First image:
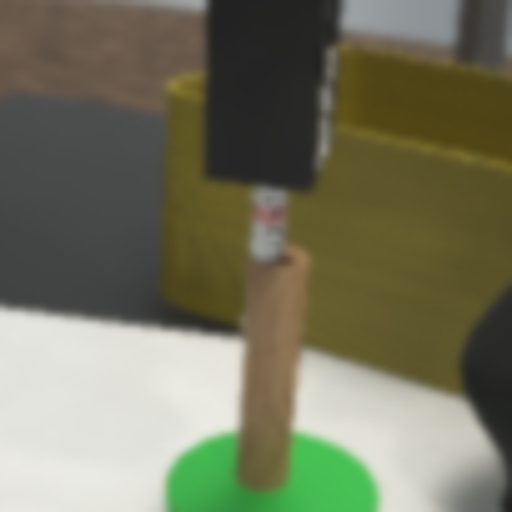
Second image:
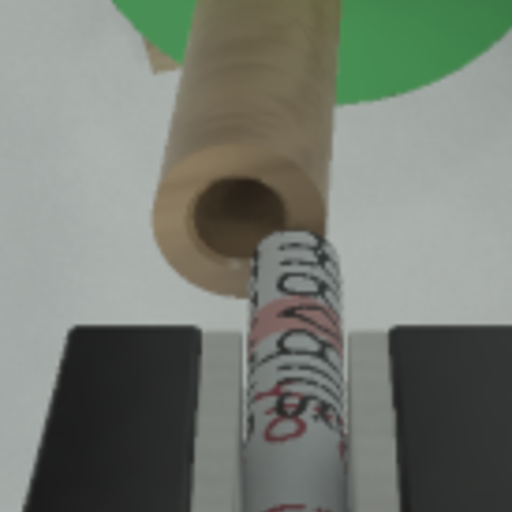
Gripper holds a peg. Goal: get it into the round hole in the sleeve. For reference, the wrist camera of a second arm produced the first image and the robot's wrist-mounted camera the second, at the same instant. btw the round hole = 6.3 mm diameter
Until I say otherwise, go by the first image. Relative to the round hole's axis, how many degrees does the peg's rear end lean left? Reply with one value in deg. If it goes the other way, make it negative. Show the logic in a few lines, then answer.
Tip at (267, 252)
10 mm back along its center line: (270, 206)
If it were straight, that would be at (270, 204)
The difference has a component of 0.7 px left
At about 5.33 px/mm, that's 0.7 / 5.33 = 0.1 mm
Its rear end leans asin(0.1 / 10) = 1° that way, so its tip points right
Answer: +1
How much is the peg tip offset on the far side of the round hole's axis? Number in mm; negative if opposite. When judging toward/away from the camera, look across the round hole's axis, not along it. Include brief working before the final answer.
The first image: tip at (267, 252), round hole at (279, 257)
The second image: tip at (295, 269), round hole at (239, 222)
Let g be the gap along the axis, d the offset away from the first image's camera, and s the offset to the right in the first image
s ≈ -2.3 mm
In the first image it looks 0.8 mm out along the axis: 0.9 g + 0.44 d = 0.8
In the second image it looks 4.1 mm across the axis (right is positive): -0.96 d - 0.27 s = 4.1
Solving: g = 2.7 mm, d = -3.6 mm
Answer: -3.6
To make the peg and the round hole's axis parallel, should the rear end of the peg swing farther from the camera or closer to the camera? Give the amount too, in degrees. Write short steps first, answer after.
If it were straight, the peg would be seen about 64° from end-on
It's seen about 61° from end-on
Its rear end leans 64 - 61 = 3° closer to the camera, so its tip points farther from the camera
Answer: Farther, 3 degrees
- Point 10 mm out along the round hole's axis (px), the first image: (282, 210)
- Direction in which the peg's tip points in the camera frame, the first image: [-0.06, 0.88, 0.47]
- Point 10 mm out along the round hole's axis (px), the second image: (227, 307)
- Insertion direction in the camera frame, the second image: [0.05, -0.31, 0.95]
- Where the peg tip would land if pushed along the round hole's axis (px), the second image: (297, 247)
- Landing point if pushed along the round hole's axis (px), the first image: (266, 264)
